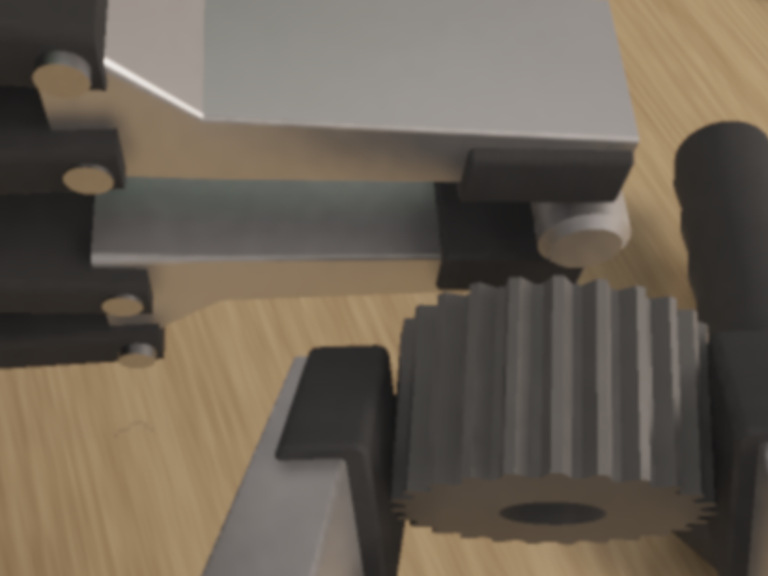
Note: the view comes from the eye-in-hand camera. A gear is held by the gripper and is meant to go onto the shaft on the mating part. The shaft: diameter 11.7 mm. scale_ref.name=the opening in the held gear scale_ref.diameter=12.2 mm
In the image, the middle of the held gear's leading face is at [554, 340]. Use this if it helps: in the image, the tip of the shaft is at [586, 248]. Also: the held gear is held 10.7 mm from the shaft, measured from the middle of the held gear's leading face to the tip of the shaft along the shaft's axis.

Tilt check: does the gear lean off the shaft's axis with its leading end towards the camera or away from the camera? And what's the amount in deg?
3° towards

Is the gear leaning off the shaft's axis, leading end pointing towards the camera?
yes

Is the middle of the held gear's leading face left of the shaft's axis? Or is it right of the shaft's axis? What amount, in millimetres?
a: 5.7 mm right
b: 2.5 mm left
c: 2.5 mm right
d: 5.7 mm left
d

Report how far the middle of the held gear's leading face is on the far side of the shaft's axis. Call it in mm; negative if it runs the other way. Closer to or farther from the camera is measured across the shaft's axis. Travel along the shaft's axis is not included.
2.0

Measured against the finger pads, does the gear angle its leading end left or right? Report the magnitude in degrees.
3° right

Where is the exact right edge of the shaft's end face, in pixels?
[622, 242]

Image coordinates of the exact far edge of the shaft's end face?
[588, 266]

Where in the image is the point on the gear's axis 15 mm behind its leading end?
[553, 462]

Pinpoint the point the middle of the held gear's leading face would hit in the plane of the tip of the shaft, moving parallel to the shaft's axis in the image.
[542, 264]

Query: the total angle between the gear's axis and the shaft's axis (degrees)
10
